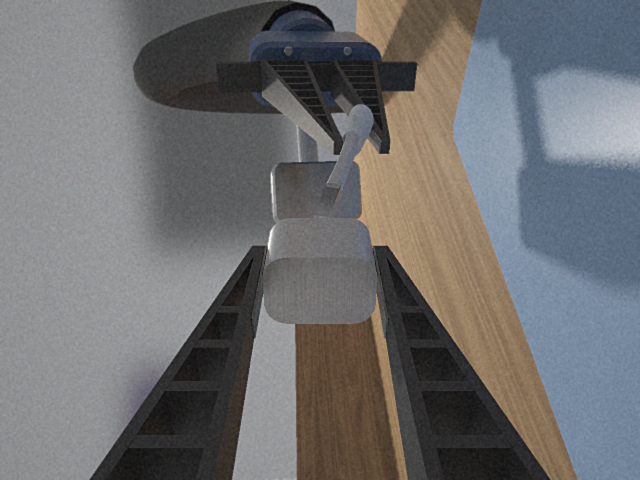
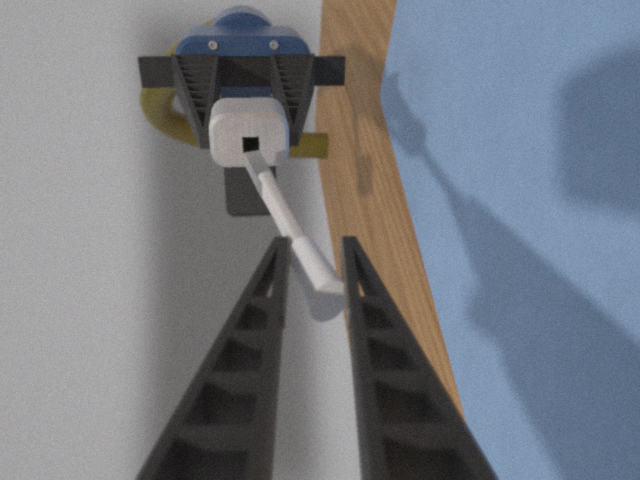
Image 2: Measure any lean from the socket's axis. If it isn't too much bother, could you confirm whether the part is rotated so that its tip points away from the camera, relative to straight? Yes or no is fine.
No
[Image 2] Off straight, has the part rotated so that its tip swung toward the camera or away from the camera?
Toward the camera
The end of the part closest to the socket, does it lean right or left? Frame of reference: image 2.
It leans left.
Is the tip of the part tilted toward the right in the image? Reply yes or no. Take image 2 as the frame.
no
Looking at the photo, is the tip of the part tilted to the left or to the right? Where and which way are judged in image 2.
To the left.
